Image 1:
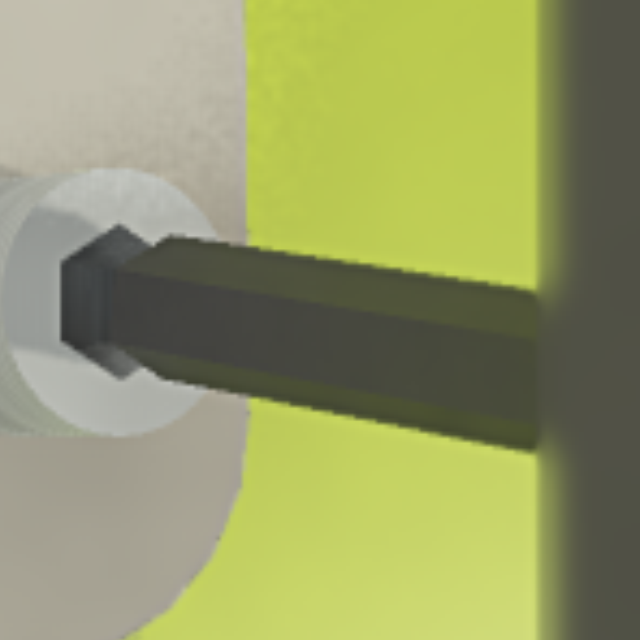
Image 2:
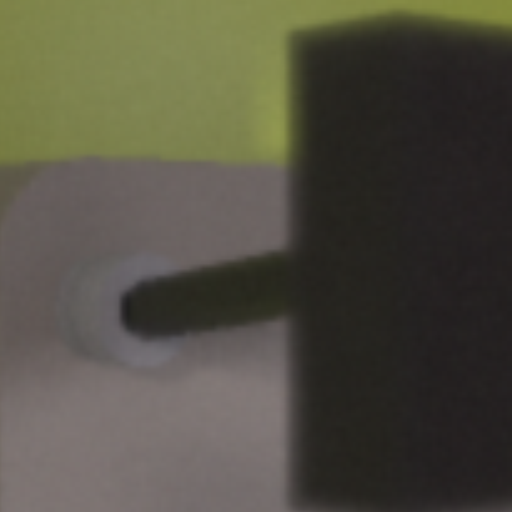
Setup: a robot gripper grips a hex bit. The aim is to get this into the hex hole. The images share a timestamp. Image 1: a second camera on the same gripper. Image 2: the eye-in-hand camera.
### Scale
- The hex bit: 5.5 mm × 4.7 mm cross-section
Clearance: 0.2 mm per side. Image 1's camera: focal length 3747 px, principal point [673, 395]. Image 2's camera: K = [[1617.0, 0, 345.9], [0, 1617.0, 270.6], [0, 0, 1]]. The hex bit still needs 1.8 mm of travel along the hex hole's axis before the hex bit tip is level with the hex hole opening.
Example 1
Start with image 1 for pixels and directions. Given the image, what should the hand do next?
Tilt the hex bit's rear end 7° toward the top of the picture, pivoting on its tip. Move the hex bit 0.6 mm toward the viewer. Then slide it straight in.
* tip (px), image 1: [160, 305]
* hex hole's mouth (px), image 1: [120, 302]
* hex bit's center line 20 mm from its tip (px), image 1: [491, 364]
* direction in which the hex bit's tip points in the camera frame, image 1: [-0.66, -0.12, 0.74]
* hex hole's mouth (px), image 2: [146, 310]
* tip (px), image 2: [151, 309]
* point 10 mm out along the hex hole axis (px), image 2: [210, 314]
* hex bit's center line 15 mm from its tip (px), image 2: [246, 291]
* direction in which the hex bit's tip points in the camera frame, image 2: [-0.61, 0.12, 0.78]
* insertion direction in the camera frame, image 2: [-0.64, -0.01, 0.77]
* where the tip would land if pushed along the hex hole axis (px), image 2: [140, 308]
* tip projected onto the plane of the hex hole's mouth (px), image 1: [134, 307]

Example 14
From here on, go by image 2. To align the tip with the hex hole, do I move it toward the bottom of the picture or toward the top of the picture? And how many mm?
down, 0.2 mm

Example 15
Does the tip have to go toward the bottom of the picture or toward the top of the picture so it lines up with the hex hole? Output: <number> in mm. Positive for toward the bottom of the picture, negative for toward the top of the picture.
0.2

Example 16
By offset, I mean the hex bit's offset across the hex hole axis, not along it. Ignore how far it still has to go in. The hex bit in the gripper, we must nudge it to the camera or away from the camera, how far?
Away from the camera, 0.7 mm.

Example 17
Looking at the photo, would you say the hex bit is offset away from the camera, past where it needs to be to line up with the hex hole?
No

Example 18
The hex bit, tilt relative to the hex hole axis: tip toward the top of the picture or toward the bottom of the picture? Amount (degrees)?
down, 7°

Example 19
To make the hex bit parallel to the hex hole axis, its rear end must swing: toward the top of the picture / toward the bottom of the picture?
down

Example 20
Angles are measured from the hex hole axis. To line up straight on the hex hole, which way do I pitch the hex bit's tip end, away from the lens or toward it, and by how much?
Toward the lens, 2°

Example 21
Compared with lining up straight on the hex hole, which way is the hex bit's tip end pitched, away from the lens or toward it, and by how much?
Away from the lens, 2°
